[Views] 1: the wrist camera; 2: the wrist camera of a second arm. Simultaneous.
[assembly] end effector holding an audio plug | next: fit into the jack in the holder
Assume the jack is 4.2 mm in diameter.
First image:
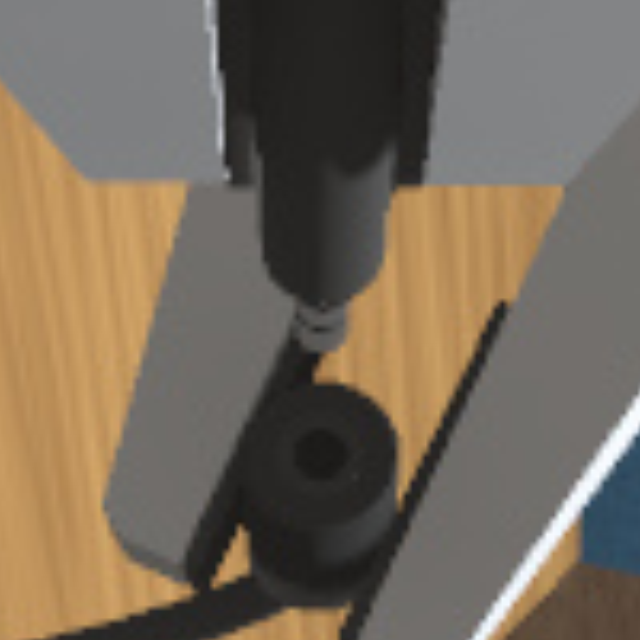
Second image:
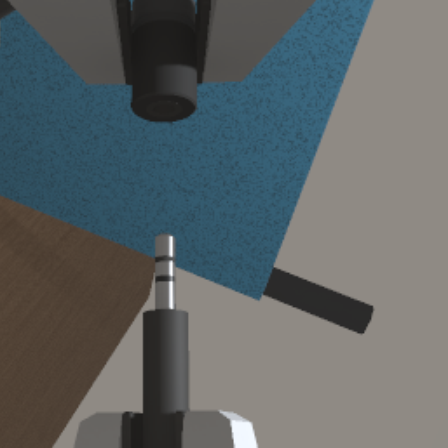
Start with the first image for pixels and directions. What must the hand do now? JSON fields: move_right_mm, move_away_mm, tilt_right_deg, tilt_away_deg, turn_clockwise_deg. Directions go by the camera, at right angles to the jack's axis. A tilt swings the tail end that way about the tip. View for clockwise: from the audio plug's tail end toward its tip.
{"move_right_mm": 0.0, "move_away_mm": 0.0, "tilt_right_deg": 0, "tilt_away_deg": 0, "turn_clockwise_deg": 0}
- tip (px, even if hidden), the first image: (322, 332)
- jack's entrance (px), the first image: (320, 454)
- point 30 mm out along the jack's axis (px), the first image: (322, 300)
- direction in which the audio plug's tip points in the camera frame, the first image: [0.04, 0.24, 0.97]
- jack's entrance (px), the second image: (164, 109)
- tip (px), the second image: (164, 235)
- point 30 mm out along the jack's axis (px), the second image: (165, 264)
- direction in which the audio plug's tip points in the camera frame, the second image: [0.01, -0.96, 0.27]
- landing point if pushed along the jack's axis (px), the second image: (164, 109)
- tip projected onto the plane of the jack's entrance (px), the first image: (320, 454)

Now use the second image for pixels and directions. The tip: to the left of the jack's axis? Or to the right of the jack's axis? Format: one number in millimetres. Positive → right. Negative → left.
0
